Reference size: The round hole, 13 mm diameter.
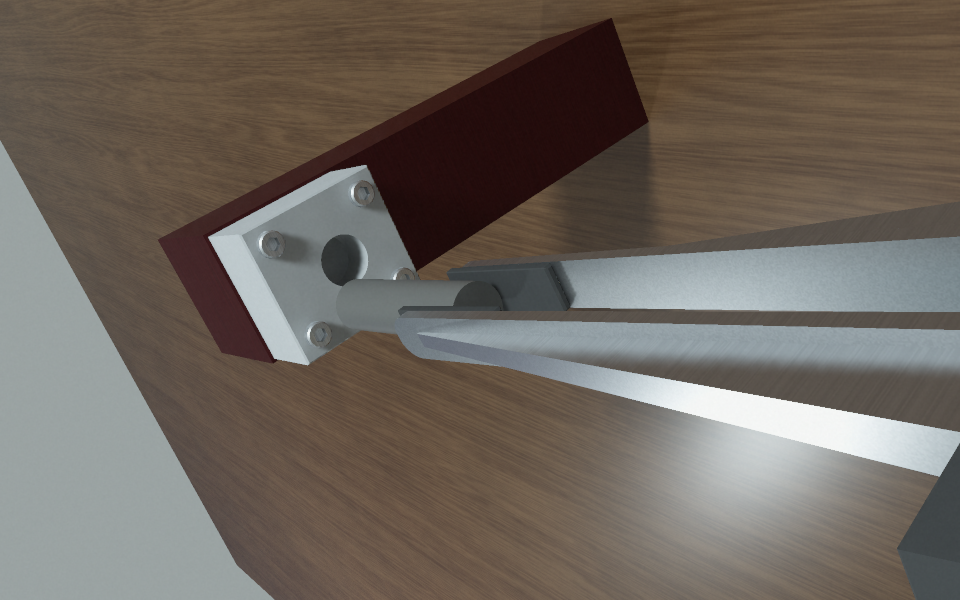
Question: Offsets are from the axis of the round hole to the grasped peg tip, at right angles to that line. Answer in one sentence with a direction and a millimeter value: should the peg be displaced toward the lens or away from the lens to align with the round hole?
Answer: It should be displaced 5 mm away from the lens.

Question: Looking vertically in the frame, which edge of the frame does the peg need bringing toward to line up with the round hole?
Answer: The top edge

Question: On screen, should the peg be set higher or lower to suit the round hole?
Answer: higher
